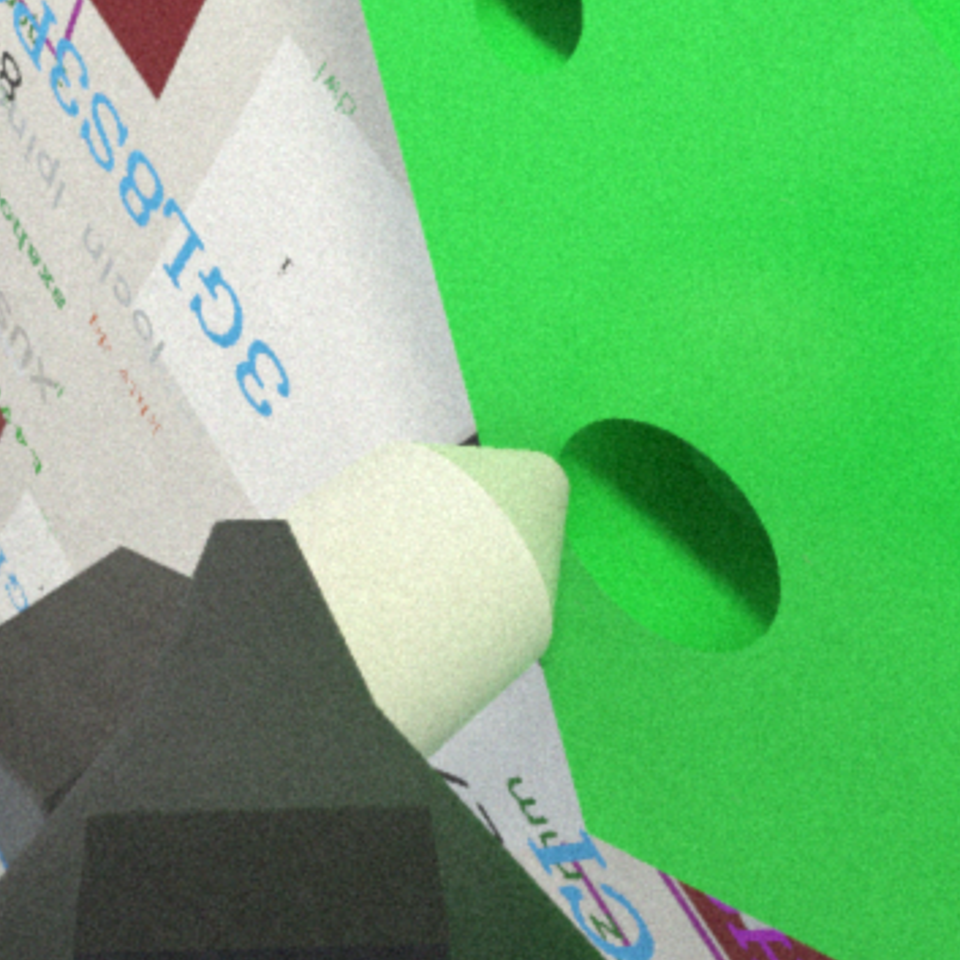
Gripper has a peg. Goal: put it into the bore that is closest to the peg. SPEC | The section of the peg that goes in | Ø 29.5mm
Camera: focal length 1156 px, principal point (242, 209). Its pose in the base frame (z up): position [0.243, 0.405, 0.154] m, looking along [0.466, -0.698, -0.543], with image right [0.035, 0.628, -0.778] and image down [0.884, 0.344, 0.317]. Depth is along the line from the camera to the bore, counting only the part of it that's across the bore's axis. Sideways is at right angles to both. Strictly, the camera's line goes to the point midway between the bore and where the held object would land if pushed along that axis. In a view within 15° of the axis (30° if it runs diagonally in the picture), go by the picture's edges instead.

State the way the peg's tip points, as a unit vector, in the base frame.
[-0.09, 0.00, -1.00]
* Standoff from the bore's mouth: 3 mm
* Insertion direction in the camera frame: [0.78, -0.32, 0.54]
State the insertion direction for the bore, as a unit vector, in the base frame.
[0.00, 0.00, -1.00]
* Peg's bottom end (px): (546, 476)
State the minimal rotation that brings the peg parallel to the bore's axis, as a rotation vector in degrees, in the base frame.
[0, -5, 0]
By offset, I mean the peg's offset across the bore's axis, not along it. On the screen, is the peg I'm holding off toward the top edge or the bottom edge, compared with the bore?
top
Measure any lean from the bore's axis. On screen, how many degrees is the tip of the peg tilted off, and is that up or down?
2°, up
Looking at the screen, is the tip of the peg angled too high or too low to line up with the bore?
Too high
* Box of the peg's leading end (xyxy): [523, 451, 569, 501]
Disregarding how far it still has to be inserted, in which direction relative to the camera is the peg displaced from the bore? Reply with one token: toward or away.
away
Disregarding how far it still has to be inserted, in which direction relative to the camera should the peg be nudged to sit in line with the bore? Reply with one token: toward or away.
toward
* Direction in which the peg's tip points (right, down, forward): [0.77, -0.39, 0.50]
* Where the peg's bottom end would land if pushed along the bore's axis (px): (560, 466)
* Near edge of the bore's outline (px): (735, 483)
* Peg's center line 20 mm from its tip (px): (435, 563)
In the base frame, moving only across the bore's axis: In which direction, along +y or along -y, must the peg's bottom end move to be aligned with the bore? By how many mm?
14 mm +y
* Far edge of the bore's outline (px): (593, 578)
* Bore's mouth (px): (658, 534)
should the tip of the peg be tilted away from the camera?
yes
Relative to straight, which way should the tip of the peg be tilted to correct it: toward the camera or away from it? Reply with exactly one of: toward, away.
away
